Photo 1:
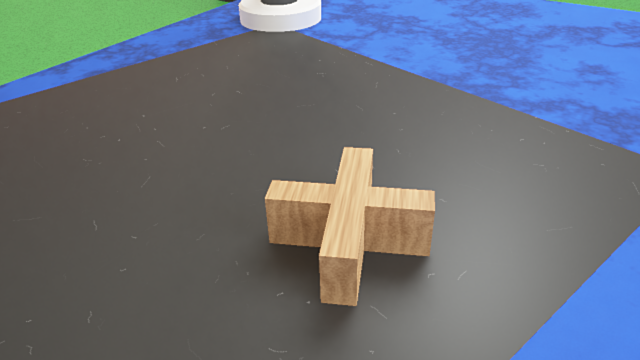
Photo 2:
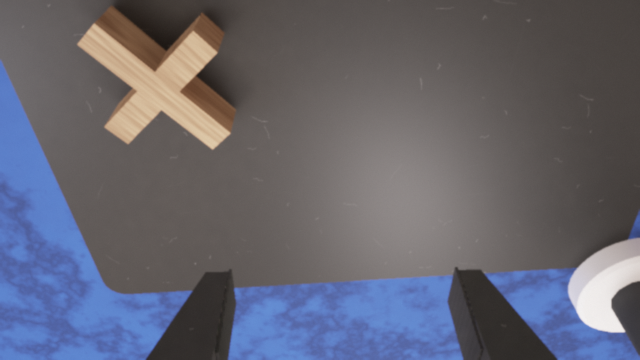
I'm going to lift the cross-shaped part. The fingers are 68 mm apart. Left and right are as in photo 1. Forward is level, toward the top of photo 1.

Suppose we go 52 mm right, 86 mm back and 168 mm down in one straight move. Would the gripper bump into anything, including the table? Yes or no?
Yes
